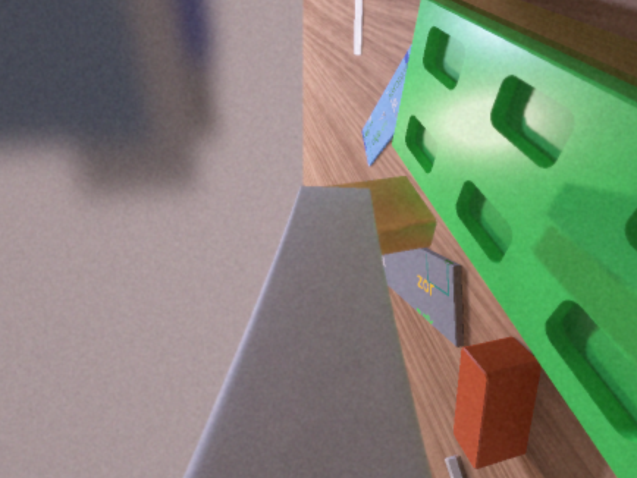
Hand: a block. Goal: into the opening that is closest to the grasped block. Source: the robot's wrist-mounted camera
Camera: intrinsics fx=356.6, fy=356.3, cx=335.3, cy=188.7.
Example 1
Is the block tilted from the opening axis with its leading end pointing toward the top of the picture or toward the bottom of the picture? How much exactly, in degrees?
2° up
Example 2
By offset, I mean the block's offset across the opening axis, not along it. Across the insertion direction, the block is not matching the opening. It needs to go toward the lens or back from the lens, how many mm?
Back from the lens, 5.8 mm.
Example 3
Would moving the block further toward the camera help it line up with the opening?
No
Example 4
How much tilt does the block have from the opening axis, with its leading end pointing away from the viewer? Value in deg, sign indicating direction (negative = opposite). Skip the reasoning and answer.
-2
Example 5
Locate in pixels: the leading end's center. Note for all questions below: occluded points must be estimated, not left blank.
(416, 209)
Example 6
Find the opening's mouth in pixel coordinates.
(480, 220)
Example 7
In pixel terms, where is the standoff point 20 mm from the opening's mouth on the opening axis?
(419, 228)
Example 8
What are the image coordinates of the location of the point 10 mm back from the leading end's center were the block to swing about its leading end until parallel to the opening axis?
(381, 213)
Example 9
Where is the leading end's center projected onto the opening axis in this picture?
(410, 229)
